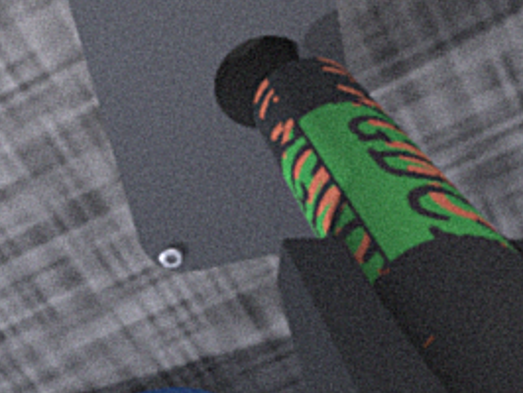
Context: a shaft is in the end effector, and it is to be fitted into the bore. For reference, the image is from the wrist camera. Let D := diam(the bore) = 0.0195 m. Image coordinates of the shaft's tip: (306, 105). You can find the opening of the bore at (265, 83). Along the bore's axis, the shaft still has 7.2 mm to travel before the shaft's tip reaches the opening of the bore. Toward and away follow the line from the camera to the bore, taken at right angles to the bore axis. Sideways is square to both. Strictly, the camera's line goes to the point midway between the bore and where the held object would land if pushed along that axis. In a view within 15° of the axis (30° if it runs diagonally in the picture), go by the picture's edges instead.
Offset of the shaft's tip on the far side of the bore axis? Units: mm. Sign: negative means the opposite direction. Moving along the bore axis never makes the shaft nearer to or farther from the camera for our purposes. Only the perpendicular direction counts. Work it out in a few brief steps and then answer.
Tip at (306, 105), bore at (265, 83)
Gap along the axis ≈ 7.2 mm
Pushed straight in, it lands at (293, 87)
Its miss has a component of 17.8 px to the far side
Scale that way ≈ 4.75 px/mm
Offset = 17.8 / 4.75 = 3.7 mm
So: +3.7
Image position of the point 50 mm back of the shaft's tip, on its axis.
(464, 327)
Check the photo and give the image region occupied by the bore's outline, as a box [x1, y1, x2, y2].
[214, 35, 317, 128]
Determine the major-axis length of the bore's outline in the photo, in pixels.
106 px
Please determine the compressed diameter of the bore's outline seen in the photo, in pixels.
92 px
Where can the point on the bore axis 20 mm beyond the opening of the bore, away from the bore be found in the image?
(301, 139)
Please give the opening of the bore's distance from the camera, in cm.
13.6 cm
